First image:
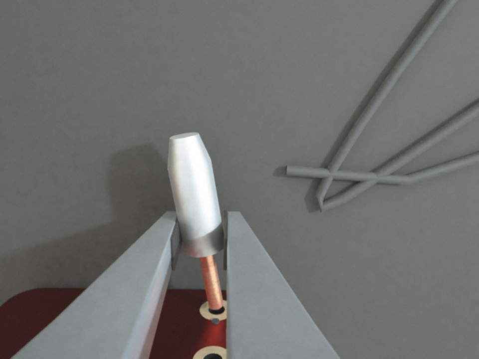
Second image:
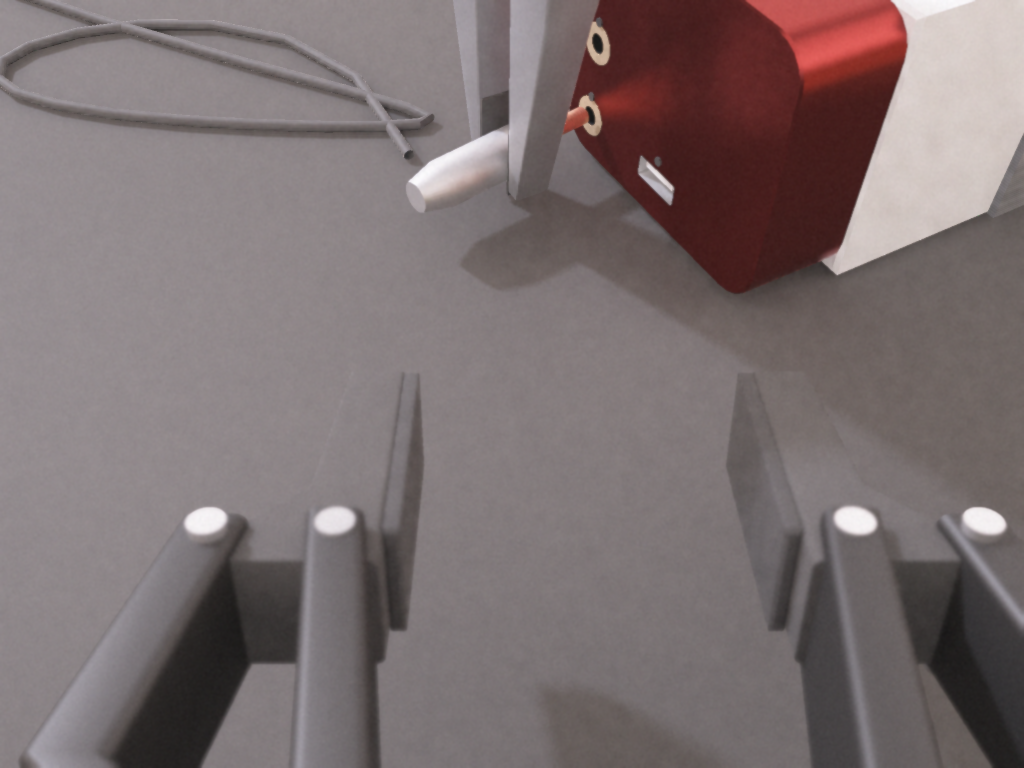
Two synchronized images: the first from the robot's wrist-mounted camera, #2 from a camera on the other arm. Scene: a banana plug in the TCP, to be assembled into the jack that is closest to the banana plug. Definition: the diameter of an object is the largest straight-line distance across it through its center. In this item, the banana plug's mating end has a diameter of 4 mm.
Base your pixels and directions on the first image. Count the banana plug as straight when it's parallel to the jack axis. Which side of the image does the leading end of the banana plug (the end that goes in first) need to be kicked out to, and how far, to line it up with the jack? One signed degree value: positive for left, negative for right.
9°

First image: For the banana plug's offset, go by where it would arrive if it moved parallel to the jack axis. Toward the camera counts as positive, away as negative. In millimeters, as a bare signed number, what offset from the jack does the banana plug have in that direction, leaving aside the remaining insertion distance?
1.0
